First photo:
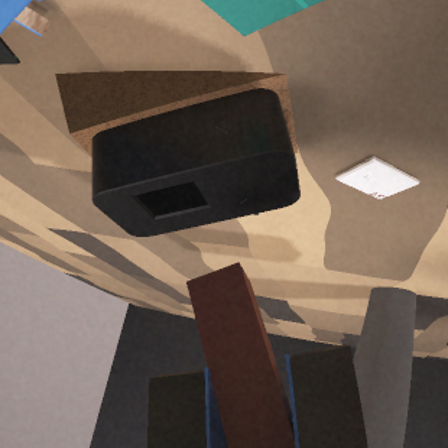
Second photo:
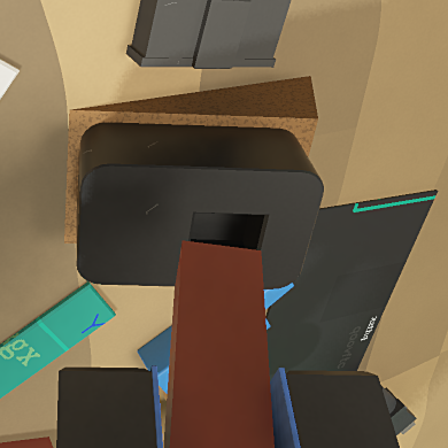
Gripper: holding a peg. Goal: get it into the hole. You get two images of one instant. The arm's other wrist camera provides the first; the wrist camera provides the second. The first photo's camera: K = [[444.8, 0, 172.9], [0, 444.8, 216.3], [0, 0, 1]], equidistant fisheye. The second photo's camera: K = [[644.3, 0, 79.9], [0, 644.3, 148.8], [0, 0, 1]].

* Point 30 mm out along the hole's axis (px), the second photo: [260, 355]
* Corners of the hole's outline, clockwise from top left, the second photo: [195, 214], [265, 216], [252, 270], [186, 268]

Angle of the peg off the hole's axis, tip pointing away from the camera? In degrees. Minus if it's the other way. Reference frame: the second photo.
-4.3

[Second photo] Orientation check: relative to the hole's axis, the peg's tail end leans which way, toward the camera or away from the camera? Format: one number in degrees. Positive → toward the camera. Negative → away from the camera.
-4.3

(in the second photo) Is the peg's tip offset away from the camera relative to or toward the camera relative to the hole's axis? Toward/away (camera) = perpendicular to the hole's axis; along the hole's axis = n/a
Toward

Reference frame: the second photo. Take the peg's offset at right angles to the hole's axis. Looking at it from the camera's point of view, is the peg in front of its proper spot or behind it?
front
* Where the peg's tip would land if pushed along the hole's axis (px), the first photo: [209, 210]
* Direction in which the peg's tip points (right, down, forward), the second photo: [0.17, -0.62, 0.77]
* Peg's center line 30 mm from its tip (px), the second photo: [214, 433]
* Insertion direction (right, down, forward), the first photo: [-0.10, -0.91, 0.41]

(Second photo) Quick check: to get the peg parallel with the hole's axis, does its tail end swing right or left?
Right

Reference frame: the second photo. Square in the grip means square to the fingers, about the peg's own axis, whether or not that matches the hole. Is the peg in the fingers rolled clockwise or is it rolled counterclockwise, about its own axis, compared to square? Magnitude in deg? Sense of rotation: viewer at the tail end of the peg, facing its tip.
Counterclockwise, 0.7 deg
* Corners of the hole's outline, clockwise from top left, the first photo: [134, 196], [193, 182], [208, 206], [155, 218]
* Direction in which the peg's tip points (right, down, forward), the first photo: [-0.21, -0.80, 0.57]
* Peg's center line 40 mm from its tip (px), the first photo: [265, 441]
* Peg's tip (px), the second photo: [215, 271]
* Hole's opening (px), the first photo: [173, 202]
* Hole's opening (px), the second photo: [225, 243]
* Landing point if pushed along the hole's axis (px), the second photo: [197, 206]
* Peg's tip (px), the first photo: [219, 282]
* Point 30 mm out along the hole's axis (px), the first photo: [186, 322]

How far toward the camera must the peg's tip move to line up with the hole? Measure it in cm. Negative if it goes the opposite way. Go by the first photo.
0.8

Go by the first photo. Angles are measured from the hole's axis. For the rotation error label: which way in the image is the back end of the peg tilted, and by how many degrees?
Right, 7.5°

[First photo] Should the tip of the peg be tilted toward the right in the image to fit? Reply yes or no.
yes
